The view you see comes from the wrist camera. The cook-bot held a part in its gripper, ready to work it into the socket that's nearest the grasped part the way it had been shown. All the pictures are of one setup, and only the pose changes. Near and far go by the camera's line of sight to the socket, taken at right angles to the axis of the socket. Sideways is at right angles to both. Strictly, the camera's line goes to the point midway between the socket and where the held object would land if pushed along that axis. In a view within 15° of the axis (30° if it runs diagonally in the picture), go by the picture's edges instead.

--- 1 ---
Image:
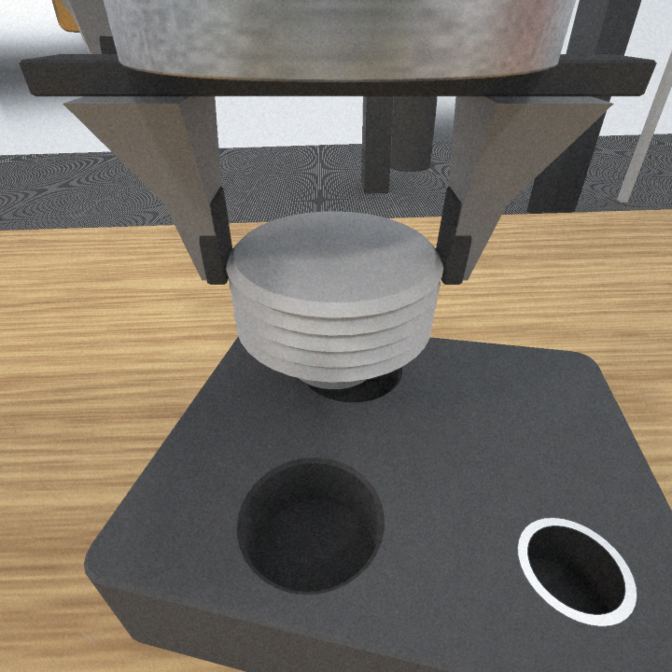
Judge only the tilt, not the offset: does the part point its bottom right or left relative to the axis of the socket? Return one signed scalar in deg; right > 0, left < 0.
-2

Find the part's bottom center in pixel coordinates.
[333, 358]

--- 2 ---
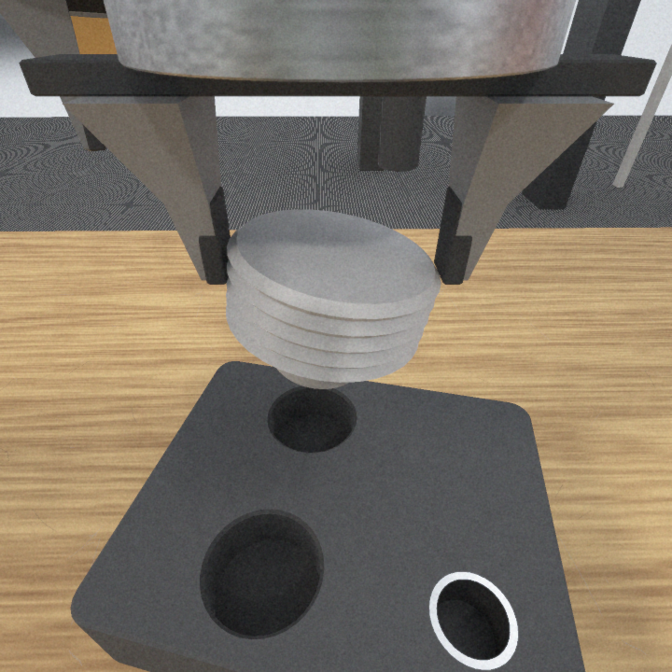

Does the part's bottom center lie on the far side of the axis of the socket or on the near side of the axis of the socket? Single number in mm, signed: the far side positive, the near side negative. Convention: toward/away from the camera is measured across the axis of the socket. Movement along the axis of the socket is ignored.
-1

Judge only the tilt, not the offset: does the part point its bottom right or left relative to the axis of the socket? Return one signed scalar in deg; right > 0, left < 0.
-9

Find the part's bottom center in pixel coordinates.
[316, 357]

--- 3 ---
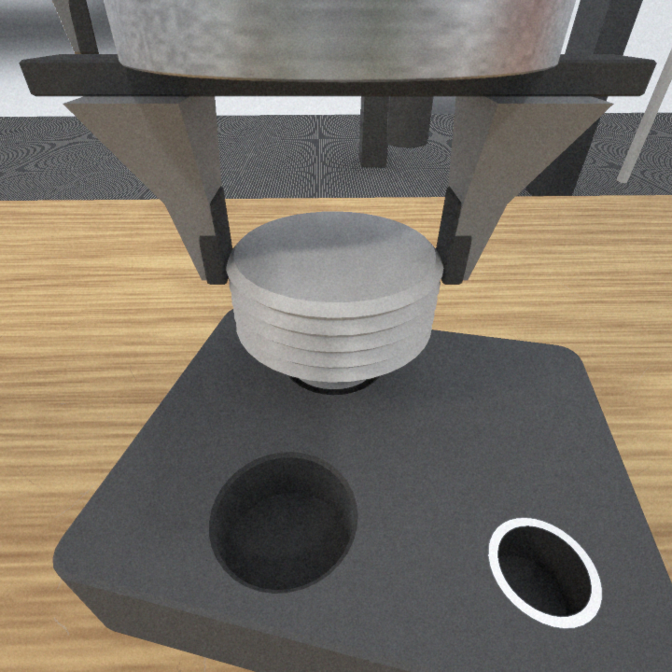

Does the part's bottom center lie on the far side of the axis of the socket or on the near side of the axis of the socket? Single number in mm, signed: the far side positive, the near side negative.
0

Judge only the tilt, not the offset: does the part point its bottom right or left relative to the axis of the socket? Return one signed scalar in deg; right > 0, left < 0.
0

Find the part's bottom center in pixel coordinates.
[333, 358]

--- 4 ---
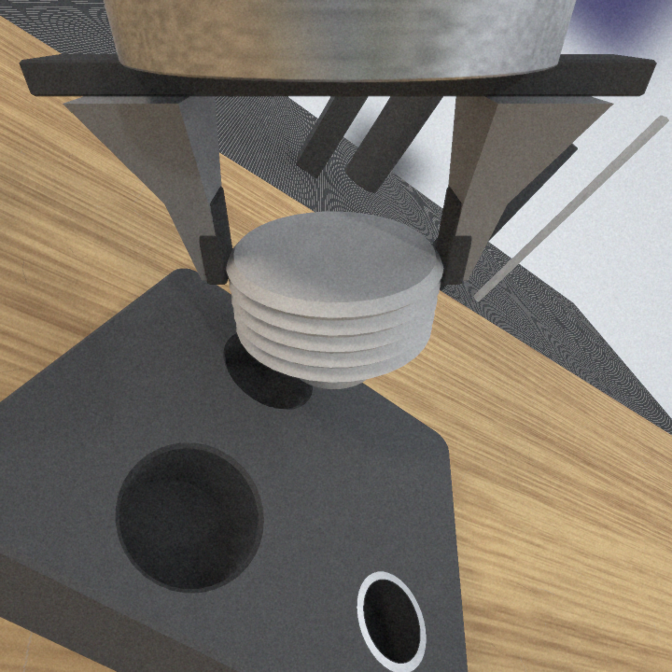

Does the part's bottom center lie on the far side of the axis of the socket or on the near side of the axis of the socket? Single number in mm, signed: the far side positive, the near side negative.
+6

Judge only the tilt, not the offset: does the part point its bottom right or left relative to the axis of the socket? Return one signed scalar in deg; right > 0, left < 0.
+31

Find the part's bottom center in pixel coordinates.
[333, 358]

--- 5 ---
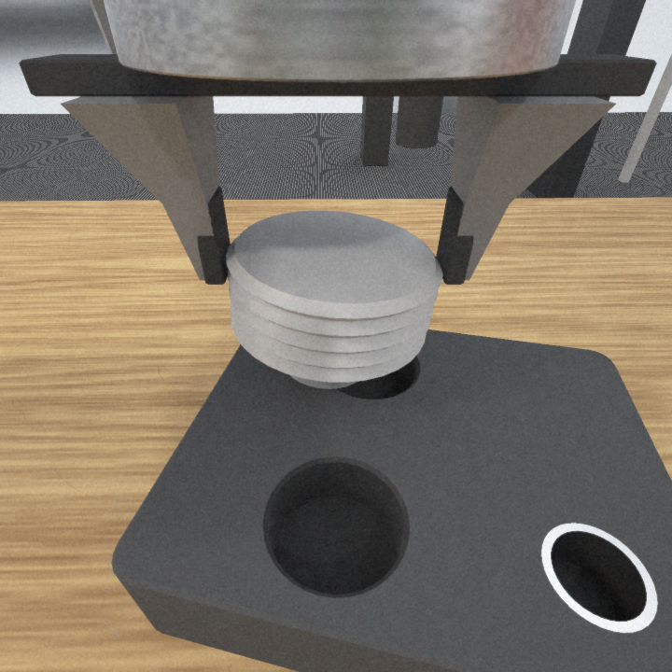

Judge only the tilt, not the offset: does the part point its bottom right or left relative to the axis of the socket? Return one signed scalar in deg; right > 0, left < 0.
-4

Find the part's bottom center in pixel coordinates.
[325, 357]

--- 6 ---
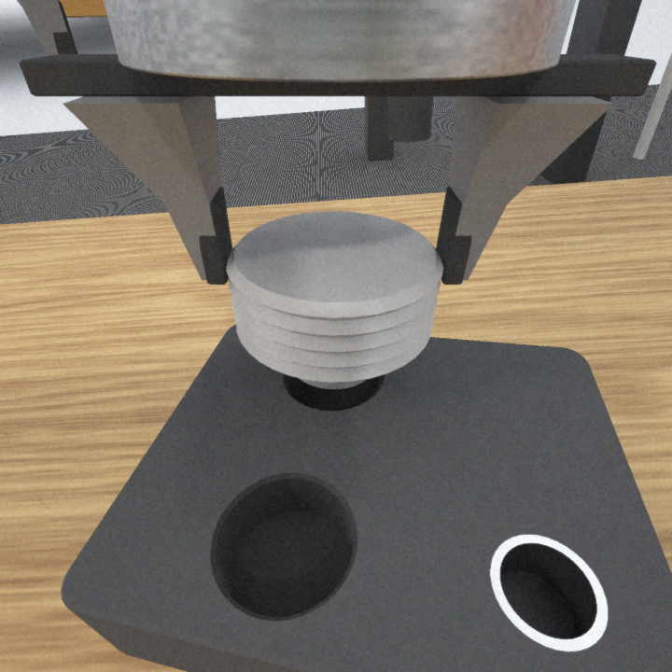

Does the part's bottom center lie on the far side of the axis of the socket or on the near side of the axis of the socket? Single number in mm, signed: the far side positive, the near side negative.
+3

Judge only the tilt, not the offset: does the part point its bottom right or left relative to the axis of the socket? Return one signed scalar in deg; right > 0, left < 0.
-4

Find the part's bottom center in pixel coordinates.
[333, 358]

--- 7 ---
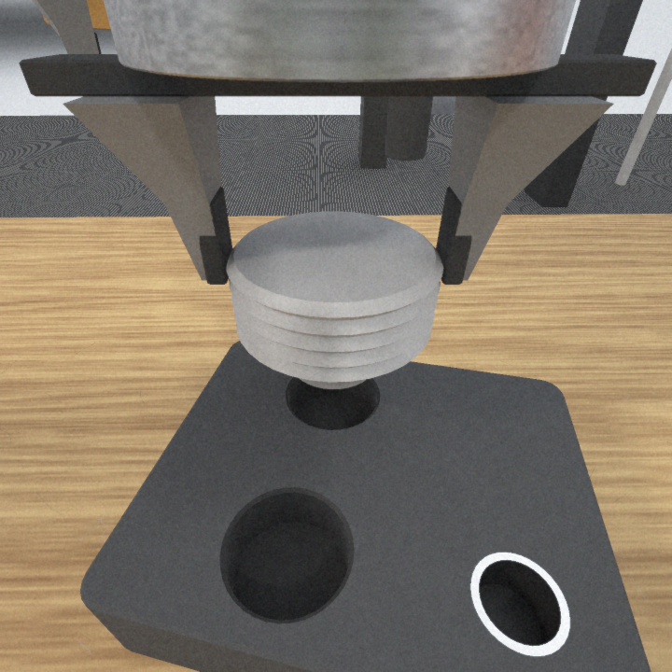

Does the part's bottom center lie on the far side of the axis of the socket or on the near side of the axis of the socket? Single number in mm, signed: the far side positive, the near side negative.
0

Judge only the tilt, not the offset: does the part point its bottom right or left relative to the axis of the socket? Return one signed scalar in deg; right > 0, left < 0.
0

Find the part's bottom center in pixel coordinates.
[333, 358]

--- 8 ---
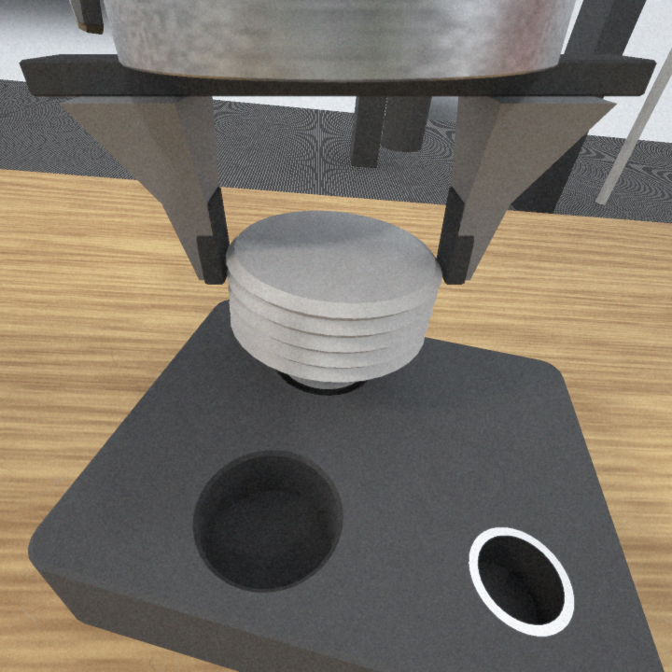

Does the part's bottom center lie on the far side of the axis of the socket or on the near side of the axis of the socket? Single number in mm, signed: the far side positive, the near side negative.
0

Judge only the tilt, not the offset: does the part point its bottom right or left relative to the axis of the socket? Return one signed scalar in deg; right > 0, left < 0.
0

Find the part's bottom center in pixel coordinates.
[324, 357]
